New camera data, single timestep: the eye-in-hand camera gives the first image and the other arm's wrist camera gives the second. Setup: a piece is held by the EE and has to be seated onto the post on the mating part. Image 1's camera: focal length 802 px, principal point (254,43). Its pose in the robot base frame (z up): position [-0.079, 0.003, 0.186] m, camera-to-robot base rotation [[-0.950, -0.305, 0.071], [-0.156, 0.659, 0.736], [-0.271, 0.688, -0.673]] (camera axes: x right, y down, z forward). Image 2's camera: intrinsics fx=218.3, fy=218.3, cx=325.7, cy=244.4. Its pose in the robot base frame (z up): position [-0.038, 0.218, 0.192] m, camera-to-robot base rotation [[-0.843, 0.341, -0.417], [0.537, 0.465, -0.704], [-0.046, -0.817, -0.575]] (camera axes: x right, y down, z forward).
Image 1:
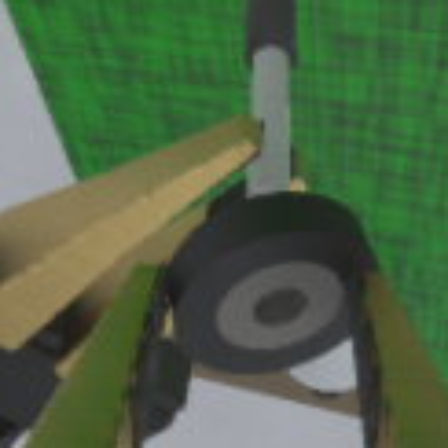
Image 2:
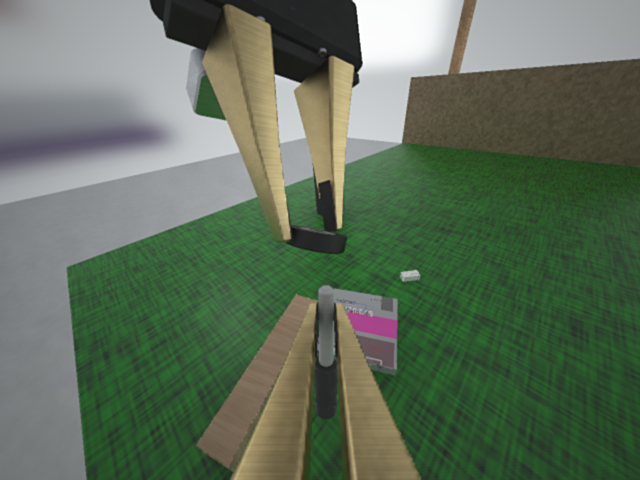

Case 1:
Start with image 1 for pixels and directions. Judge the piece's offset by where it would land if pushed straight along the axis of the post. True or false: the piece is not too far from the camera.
True
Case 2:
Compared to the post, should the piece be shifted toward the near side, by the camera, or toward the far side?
Toward the far side, 10 mm.
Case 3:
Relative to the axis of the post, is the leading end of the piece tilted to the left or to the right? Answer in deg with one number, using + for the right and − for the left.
-15
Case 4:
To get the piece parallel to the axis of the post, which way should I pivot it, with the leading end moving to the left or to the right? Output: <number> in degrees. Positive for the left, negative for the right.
-15
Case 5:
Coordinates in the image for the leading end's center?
(266,262)
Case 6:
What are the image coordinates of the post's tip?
(268,210)
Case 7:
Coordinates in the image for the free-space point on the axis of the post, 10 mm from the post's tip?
(268,248)
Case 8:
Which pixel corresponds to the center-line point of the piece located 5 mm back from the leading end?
(274,286)
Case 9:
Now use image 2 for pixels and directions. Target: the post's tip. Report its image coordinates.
(326,287)
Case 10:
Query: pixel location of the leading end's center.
(314,246)
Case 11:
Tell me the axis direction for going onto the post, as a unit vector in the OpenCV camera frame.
[0.00, 0.96, 0.29]
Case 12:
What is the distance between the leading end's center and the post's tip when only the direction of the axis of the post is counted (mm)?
22
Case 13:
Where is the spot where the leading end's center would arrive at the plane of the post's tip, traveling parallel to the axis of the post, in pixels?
(314,281)
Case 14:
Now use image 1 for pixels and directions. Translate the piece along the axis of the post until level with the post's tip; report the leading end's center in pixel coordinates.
(268,174)
